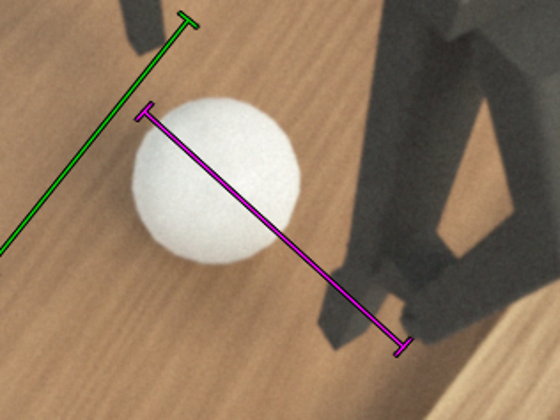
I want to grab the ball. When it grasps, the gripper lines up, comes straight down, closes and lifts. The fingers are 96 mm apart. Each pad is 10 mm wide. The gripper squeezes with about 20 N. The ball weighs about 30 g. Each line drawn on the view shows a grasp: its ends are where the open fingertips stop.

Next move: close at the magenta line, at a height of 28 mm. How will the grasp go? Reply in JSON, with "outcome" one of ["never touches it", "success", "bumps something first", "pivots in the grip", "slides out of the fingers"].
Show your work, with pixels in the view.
Open fingertips: [144, 111] and [403, 346]
Way in: clear.
The fingers overlap it by 18 mm from their tips.
Width at the pads: 44 mm
Once gripped, the pads press on it about 10° from head-on.
Weight: about 30 g
Center of mass: [216, 180], 1 mm horizontally from the middle of where it's gripped
The pads can hold that.
Answer: {"outcome": "success"}
